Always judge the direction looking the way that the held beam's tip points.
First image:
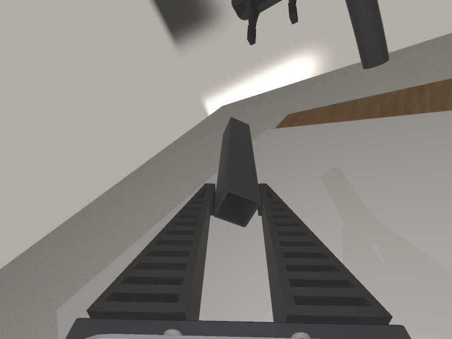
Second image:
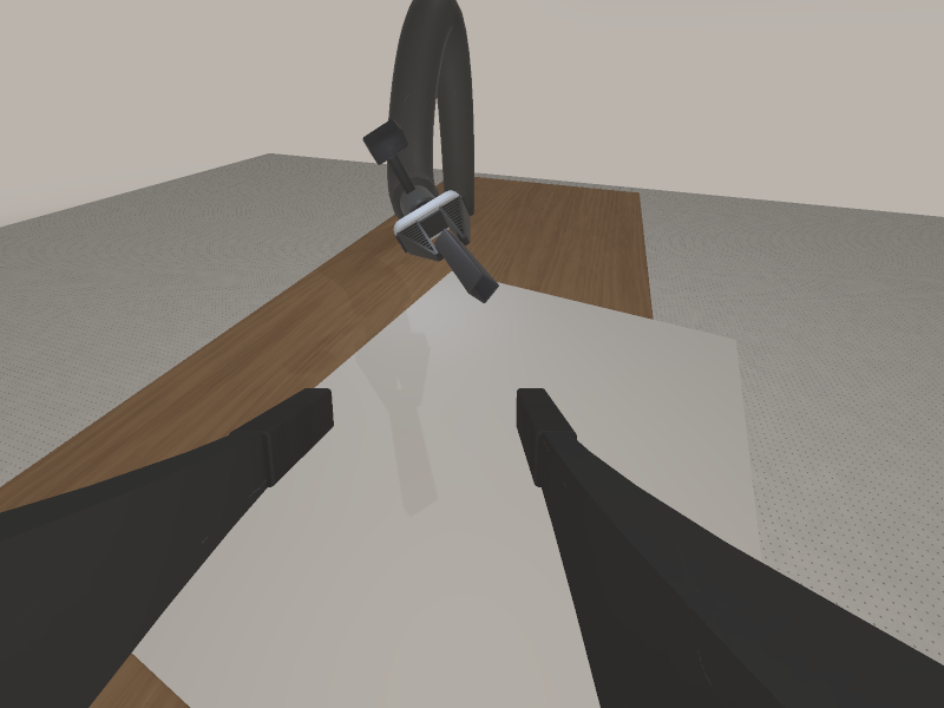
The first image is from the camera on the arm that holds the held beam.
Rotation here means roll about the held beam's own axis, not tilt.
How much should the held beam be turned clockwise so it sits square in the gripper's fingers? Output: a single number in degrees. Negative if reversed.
-25
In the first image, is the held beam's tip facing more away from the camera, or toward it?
away
